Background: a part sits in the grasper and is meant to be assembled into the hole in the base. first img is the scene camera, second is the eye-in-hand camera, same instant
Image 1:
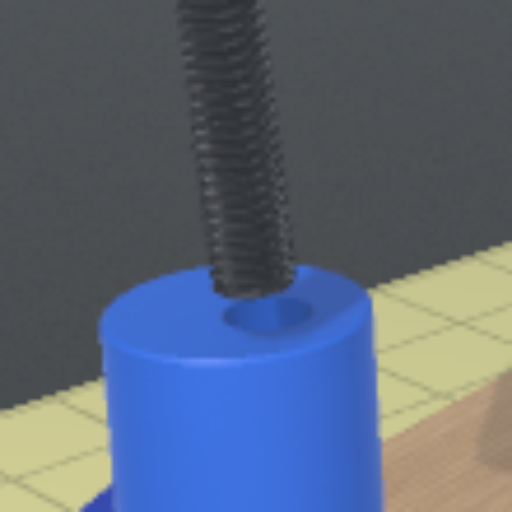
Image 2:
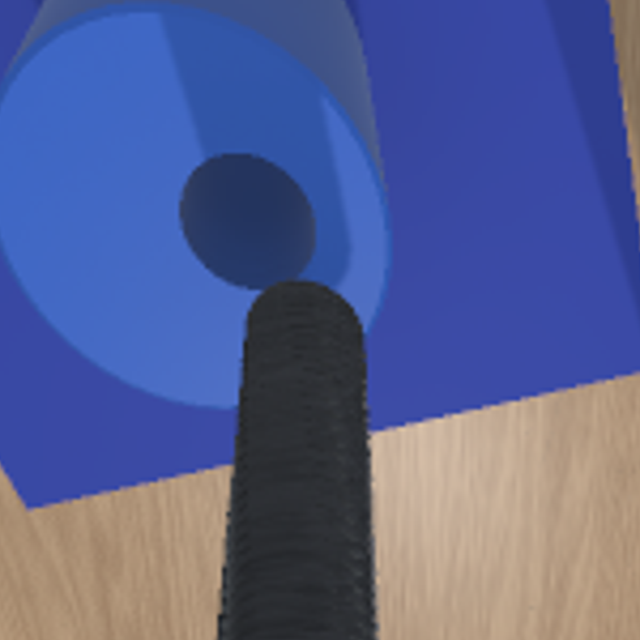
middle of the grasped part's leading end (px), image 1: [254, 284]
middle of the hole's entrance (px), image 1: [268, 313]
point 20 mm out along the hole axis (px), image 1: [261, 212]
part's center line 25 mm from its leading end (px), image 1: [238, 155]
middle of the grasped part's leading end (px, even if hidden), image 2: [306, 334]
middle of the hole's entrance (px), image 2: [249, 224]
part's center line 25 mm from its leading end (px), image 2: [304, 432]
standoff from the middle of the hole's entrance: 10.4 mm
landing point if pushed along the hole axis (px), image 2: [305, 303]
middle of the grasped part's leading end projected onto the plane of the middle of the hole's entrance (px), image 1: [258, 337]

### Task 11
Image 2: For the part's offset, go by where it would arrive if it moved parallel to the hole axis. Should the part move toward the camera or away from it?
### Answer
toward

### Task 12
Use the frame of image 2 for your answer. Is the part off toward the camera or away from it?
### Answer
away

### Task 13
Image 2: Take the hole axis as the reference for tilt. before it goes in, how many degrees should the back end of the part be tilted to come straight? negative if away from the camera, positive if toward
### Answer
+3.0°

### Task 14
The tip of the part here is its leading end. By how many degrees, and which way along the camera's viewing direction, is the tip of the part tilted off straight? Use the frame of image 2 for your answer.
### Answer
3.0° toward the camera

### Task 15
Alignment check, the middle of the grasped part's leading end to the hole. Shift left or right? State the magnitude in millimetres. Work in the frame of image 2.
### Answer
7.4 mm left

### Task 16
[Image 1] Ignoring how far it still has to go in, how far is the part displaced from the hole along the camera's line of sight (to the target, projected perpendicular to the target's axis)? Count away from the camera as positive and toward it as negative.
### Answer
-11.8 mm

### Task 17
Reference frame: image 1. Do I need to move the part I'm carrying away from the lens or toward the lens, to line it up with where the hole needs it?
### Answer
I need to move it away from the lens.
